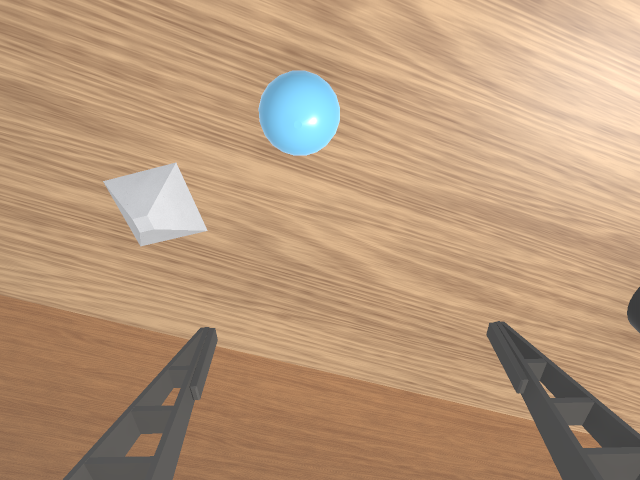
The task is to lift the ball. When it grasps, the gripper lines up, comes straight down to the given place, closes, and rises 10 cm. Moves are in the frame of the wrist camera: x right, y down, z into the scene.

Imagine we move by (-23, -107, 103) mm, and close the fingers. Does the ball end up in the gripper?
Yes.

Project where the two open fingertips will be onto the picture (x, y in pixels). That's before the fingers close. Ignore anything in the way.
(224, 117) and (377, 114)

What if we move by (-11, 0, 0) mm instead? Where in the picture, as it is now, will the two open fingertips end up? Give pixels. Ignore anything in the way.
(186, 333) and (456, 327)

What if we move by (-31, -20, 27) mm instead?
(159, 268) and (385, 264)

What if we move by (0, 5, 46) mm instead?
(242, 320) and (445, 316)

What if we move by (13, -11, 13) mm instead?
(260, 296) and (507, 291)

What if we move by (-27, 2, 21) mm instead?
(164, 324) and (398, 320)

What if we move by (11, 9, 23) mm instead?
(260, 342) and (490, 337)

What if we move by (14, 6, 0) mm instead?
(257, 352) and (528, 346)

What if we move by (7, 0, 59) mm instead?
(261, 304) and (449, 301)
